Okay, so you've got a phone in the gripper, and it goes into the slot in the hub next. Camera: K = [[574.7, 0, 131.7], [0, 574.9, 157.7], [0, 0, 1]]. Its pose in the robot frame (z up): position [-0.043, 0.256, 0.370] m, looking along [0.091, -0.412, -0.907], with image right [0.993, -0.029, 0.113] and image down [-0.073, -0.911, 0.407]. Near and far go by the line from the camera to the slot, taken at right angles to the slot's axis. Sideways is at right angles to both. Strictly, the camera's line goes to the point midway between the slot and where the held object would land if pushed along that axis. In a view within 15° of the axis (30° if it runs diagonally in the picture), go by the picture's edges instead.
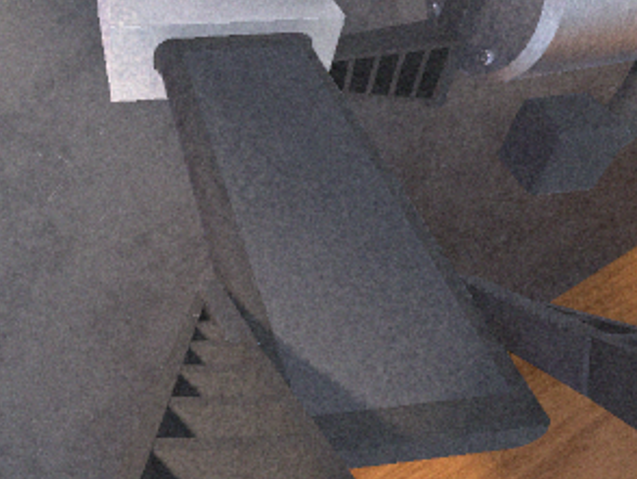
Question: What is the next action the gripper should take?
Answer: It's lined up and straight, so slide it straight in.
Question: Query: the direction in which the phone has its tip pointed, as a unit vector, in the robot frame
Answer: [0.00, 0.32, -0.95]
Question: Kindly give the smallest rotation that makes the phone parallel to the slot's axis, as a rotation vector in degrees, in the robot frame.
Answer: [0, 0, 0]
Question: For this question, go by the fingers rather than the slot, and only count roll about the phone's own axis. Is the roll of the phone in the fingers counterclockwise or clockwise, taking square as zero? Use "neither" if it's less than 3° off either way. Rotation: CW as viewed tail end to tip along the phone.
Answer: neither
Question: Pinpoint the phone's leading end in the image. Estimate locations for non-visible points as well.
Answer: [234, 55]
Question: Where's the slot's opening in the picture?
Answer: [233, 54]
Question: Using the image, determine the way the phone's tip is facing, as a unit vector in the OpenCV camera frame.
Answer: [-0.12, -0.68, 0.72]
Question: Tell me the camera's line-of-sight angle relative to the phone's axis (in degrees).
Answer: 37°
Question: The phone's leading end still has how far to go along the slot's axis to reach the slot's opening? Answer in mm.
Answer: 0.2 mm
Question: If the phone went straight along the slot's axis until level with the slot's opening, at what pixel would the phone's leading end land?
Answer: [234, 54]
